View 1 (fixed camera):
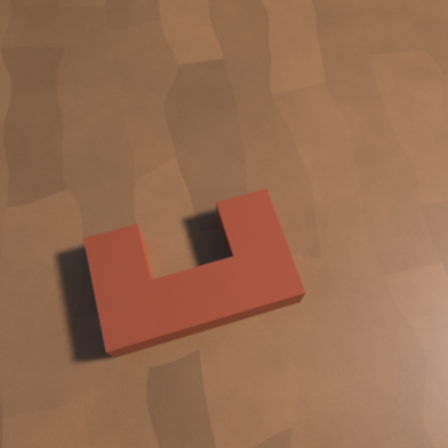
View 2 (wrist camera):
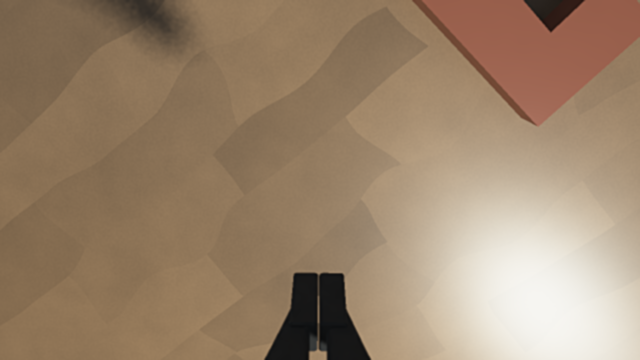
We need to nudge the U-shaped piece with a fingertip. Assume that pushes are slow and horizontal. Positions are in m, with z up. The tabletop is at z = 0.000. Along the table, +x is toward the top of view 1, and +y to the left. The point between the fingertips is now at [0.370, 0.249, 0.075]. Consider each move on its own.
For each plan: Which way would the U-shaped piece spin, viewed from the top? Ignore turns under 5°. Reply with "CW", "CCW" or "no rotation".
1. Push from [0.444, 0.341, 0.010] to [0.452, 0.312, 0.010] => no rotation
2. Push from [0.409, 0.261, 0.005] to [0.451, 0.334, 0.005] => CW
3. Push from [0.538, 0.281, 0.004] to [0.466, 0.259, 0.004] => CW
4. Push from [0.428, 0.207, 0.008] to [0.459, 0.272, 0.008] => CCW
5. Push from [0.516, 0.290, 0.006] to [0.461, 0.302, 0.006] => CCW
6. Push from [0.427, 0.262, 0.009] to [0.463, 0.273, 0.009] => CCW
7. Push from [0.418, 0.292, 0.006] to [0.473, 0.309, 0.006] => CW
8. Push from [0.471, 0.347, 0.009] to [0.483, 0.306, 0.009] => CW
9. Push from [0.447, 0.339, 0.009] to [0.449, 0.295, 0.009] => CCW
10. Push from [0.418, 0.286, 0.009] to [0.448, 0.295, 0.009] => CW
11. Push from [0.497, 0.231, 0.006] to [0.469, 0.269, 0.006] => no rotation
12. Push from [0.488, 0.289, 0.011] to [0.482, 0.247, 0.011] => CW
